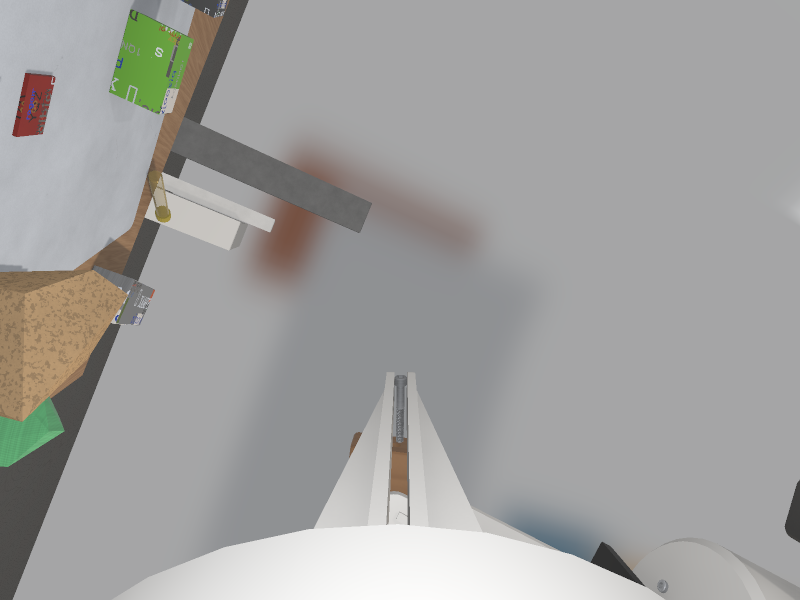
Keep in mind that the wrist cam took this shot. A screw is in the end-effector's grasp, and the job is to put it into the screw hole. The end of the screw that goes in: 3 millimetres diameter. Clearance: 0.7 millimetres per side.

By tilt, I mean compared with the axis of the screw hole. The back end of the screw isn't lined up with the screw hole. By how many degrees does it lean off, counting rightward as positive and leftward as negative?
-6°
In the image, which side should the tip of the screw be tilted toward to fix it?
Left
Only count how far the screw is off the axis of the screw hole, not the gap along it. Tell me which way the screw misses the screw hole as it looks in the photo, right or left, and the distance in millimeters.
Right, 1.5 millimeters
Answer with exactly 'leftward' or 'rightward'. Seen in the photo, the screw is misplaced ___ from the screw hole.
rightward
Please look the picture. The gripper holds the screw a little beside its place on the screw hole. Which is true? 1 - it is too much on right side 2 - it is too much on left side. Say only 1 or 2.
1
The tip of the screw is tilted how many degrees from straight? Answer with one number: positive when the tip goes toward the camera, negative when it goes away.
-13°
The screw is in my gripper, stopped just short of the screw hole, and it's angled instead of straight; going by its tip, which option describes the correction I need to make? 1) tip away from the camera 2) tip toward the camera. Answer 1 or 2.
2
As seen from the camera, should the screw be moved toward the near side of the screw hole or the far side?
far
